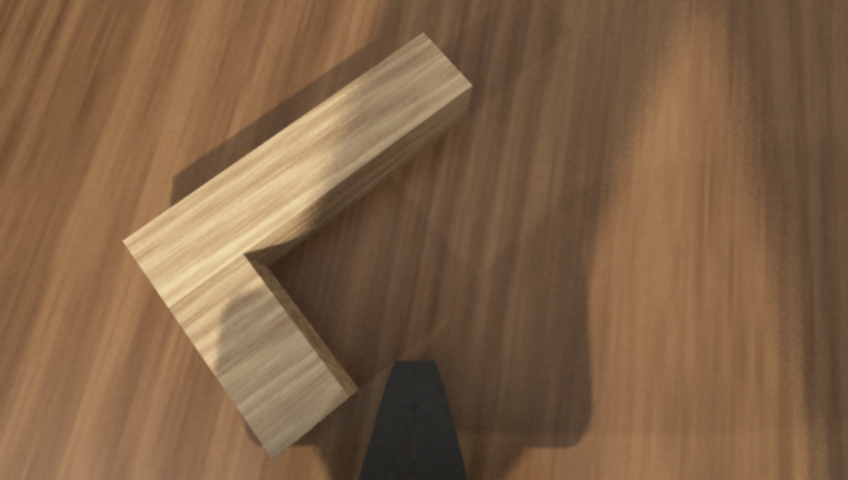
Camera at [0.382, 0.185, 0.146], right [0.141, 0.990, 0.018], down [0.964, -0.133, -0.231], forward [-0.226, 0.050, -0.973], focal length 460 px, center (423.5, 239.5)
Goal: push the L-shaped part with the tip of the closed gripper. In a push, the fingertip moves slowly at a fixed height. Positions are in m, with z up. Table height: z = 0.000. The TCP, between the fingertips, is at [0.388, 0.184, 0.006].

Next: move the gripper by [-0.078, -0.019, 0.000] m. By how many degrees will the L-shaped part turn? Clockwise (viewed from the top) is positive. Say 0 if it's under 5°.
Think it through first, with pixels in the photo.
The push goes from [415, 369] to [324, 135].
In the photo, it goes mostly up.
The center of mass is at [301, 225]. Projected to the push's height, it's at [305, 229].
The push's line passes right of the center of mass.
Pushing up, right of the center of mass, turns it counterclockwise.
Answer: -19
